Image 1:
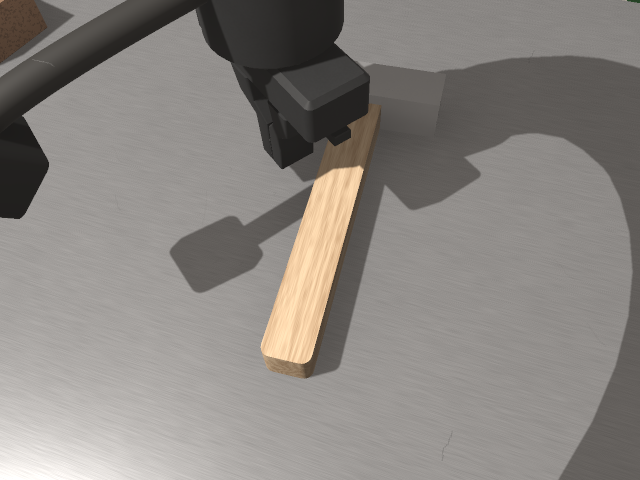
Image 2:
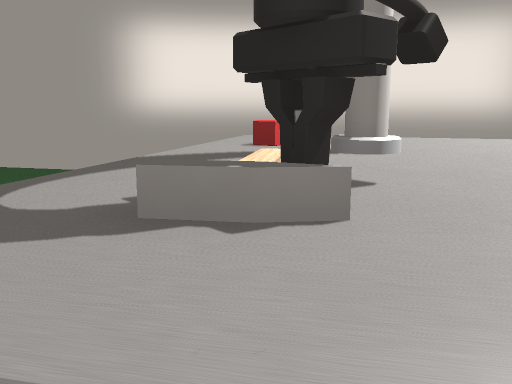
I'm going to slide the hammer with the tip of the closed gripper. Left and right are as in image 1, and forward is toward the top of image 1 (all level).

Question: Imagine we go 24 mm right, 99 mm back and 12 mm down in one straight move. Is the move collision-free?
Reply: No
